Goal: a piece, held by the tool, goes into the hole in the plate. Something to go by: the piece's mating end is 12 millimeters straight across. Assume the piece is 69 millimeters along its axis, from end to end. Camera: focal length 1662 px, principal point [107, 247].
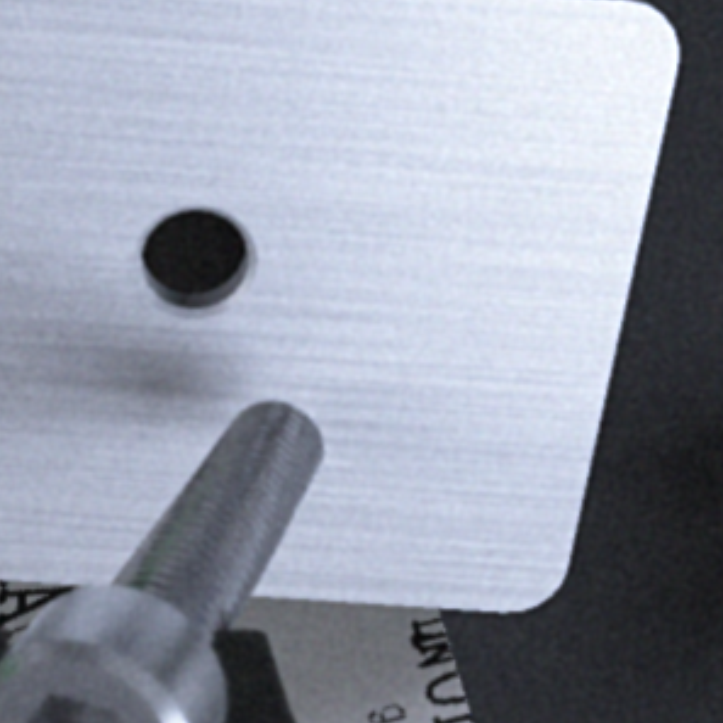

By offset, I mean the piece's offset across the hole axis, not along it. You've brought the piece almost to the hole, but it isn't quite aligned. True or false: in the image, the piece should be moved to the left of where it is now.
True
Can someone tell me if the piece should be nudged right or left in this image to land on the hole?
It should be nudged left.
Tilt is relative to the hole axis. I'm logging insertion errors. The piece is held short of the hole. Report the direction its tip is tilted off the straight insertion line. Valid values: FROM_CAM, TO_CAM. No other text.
FROM_CAM
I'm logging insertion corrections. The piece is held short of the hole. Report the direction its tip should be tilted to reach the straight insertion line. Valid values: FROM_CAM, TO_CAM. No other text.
TO_CAM
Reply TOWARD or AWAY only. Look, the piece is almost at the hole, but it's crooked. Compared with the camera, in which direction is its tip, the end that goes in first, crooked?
AWAY
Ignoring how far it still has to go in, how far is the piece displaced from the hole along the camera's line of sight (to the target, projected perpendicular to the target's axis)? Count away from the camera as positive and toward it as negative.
+19.5 mm
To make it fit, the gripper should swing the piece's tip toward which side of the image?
Left
